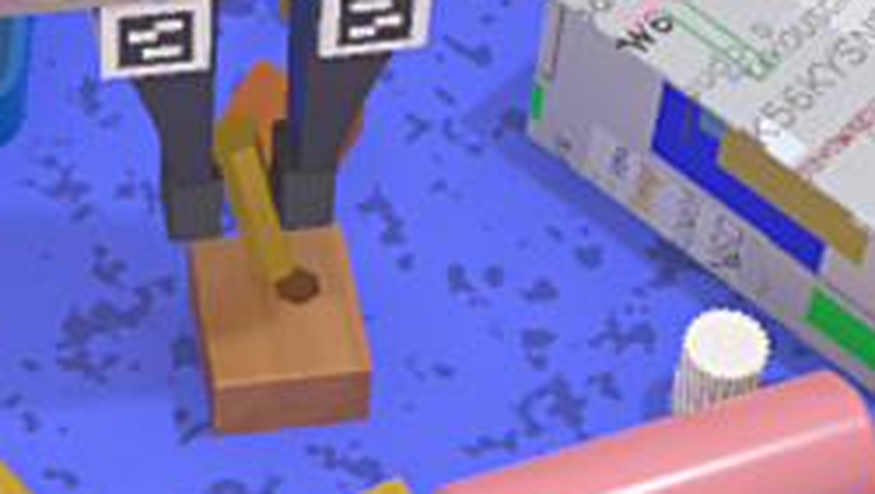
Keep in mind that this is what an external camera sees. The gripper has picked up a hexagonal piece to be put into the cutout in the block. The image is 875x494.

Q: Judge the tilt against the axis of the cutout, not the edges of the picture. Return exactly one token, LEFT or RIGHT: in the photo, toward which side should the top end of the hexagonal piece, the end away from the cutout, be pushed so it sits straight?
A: RIGHT
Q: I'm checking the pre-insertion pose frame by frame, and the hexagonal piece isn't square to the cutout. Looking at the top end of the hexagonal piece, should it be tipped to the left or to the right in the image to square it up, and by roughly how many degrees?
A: To the right, about 10°
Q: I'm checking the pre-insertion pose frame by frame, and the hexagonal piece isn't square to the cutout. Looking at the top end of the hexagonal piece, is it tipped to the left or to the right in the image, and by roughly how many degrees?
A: To the left, about 10°
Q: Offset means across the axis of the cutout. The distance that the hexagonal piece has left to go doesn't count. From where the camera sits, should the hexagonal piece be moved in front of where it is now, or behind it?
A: in front
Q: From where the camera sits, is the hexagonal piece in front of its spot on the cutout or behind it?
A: behind
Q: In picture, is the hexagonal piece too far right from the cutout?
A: No
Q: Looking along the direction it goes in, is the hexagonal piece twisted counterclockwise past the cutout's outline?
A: No.
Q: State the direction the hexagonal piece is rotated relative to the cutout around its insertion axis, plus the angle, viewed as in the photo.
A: clockwise, 13°
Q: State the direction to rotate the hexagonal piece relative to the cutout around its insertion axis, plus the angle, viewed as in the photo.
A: counterclockwise, 13°
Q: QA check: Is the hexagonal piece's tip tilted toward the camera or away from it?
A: The tip is tilted 9° away from the camera.
